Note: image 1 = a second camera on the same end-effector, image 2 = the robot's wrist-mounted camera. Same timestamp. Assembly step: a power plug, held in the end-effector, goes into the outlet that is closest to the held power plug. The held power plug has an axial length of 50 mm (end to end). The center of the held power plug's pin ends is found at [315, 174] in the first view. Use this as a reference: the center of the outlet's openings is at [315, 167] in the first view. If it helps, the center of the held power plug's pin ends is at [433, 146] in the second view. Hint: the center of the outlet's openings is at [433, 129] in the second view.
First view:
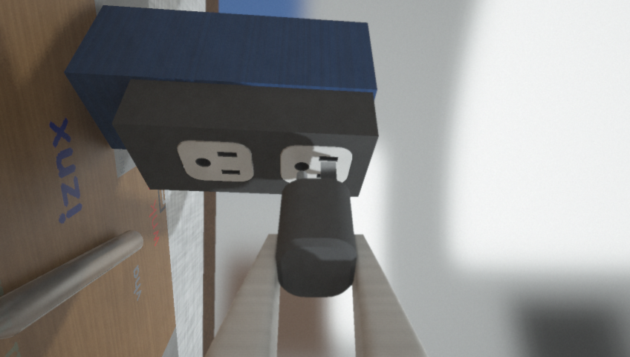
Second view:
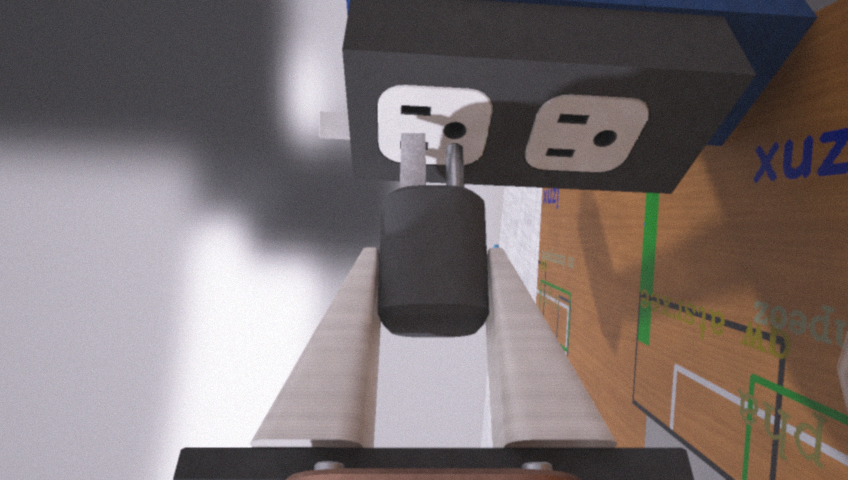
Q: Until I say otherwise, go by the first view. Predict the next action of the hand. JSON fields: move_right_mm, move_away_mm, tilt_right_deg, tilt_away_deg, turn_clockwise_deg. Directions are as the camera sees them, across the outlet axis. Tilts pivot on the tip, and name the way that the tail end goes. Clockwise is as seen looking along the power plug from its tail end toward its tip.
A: {"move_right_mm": -0.2, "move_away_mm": 1.6, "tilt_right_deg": 0, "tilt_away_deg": 14, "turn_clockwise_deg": 4}
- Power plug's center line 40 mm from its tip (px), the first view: [315, 250]
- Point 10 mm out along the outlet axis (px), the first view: [315, 186]
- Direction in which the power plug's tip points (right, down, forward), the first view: [0.00, -0.67, 0.74]
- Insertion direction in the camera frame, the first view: [0.00, -0.83, 0.55]
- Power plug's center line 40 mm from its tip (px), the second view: [433, 288]
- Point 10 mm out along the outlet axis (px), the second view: [433, 155]
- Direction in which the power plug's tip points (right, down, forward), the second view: [0.00, -0.94, 0.34]
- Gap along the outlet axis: 4.9 mm
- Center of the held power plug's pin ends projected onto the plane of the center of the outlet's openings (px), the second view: [433, 133]
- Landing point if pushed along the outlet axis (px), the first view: [315, 165]
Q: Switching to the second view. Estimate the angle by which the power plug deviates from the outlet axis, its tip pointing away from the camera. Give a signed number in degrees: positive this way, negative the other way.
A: -14
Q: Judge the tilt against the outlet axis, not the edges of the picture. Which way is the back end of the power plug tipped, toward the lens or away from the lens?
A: Away from the lens
